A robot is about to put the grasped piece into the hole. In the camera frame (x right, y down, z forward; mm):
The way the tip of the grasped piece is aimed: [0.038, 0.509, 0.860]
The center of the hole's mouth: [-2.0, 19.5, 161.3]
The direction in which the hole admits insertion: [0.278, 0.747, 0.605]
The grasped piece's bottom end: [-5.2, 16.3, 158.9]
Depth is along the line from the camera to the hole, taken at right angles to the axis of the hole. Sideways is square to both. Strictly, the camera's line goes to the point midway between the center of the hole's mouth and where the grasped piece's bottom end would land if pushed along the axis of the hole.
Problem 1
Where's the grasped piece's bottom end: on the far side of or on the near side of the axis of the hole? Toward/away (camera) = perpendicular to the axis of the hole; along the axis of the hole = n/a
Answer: Far side
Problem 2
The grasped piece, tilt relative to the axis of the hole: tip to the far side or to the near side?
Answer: Far side
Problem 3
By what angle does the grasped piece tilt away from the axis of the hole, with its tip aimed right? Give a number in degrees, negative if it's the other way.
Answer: -6.3
